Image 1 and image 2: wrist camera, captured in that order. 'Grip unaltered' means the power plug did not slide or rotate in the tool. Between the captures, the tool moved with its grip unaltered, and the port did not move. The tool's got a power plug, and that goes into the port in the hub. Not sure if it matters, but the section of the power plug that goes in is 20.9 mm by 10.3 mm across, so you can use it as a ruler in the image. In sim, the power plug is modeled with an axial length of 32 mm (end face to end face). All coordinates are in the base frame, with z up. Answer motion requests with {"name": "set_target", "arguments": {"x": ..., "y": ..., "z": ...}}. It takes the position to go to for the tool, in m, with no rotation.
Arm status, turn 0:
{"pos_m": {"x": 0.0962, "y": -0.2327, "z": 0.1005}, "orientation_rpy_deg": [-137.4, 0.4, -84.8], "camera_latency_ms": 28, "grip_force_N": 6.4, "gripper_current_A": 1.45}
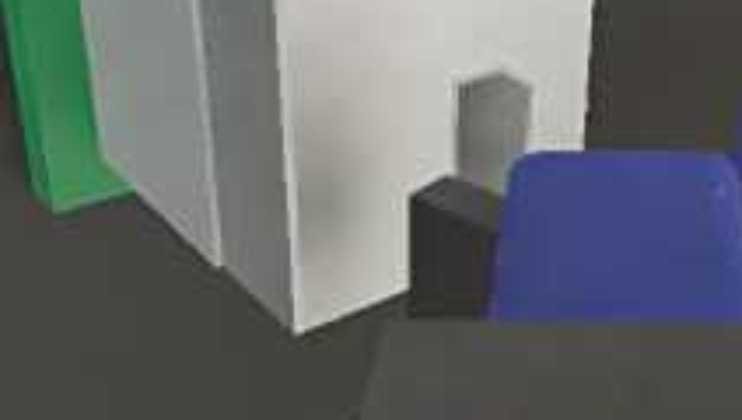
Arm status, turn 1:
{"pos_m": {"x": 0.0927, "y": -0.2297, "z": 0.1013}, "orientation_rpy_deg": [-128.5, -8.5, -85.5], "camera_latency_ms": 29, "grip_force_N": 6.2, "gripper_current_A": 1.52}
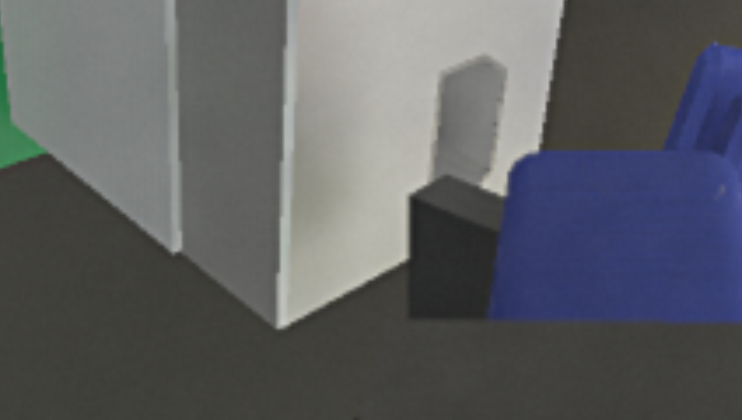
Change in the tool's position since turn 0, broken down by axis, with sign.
{"x": -0.0035, "y": 0.0030, "z": 0.0008}
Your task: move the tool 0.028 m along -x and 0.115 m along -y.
{"name": "set_target", "arguments": {"x": 0.0647, "y": -0.3447, "z": 0.1013}}
